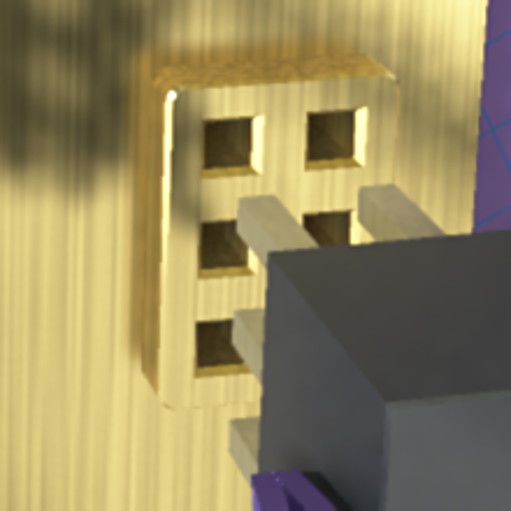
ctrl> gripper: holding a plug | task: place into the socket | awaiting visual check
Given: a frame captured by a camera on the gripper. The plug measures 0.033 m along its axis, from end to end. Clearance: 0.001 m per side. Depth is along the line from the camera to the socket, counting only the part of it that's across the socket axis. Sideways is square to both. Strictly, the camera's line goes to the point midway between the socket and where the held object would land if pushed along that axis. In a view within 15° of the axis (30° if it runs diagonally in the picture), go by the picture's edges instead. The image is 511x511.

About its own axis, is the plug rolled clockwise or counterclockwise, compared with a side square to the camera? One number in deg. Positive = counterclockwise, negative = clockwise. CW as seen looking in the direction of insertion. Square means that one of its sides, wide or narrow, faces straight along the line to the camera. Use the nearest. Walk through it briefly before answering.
Across its leading end, its midline runs from (232, 326) to (386, 311)
Square to the camera, that would run from (245, 366) to (374, 271)
So it's rolled about 36° clockwise
So: -36

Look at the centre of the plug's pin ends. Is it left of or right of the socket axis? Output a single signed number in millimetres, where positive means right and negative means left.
-2.7

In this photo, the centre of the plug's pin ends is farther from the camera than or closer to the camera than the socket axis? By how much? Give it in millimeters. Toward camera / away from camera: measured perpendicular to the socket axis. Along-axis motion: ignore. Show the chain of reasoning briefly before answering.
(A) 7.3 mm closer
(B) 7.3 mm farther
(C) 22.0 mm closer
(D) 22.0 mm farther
Leading end at (310, 319), socket at (279, 244)
Gap along the axis ≈ 18.6 mm
Pushed straight in, it lands at (223, 216)
Its miss has a component of 57.8 px closer to the camera
Scale that way ≈ 7.96 px/mm
Offset = 57.8 / 7.96 = 7.3 mm
So: A

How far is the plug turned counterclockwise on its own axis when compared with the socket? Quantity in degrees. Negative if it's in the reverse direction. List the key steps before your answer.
Across its leading end, its midline runs from (232, 326) to (386, 311)
Matched to the socket, that would run from (233, 325) to (386, 313)
So it's rolled about 1° counterclockwise
So: +1

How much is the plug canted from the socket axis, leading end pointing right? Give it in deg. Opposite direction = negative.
+2

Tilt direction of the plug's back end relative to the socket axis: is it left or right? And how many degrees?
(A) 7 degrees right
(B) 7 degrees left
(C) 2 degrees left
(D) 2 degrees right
C

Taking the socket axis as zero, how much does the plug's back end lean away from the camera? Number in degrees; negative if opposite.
+1

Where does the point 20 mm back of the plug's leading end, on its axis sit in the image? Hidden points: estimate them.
(431, 475)

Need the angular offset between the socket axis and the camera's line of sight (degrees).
40 degrees

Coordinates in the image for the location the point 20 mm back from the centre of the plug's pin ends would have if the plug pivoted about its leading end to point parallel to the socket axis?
(434, 466)
